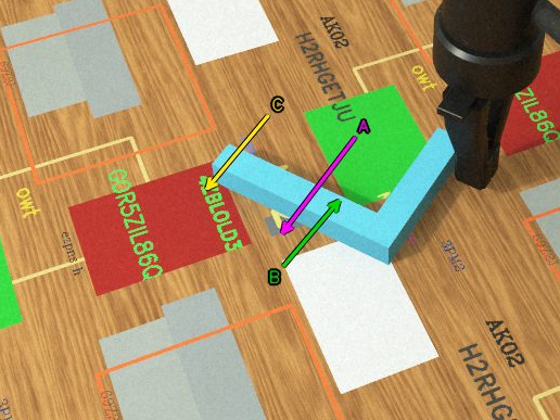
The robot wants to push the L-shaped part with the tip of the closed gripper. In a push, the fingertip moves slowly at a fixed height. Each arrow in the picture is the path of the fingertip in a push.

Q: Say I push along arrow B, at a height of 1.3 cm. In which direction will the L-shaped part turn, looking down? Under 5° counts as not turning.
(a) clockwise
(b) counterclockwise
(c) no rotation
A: c
